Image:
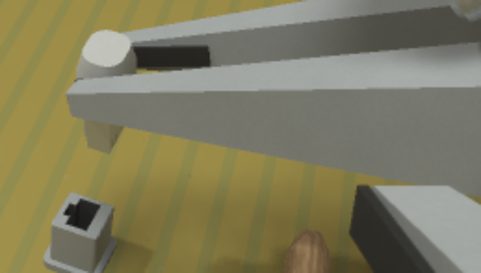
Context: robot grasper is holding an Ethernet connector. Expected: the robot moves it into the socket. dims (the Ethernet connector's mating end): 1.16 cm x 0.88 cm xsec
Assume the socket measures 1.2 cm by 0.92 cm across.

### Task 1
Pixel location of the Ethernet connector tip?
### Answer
(106, 136)
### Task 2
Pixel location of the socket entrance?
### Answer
(83, 214)
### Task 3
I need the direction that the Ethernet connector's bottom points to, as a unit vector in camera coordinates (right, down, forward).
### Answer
[0.04, 0.58, 0.82]
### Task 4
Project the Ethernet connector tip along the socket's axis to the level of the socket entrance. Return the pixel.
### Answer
(98, 217)
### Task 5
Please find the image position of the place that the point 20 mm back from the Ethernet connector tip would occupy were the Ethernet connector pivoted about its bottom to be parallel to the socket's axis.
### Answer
(112, 77)
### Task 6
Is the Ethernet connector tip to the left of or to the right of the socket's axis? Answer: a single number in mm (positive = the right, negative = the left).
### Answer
+4.5
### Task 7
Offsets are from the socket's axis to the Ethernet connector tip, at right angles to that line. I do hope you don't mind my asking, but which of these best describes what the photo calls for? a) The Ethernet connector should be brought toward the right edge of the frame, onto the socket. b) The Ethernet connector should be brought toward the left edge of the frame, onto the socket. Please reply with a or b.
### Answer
b
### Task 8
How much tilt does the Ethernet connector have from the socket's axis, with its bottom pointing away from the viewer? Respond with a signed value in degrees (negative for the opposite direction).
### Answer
+8.9
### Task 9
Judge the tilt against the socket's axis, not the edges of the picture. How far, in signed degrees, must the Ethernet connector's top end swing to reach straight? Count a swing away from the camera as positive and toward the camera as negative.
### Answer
+8.9°
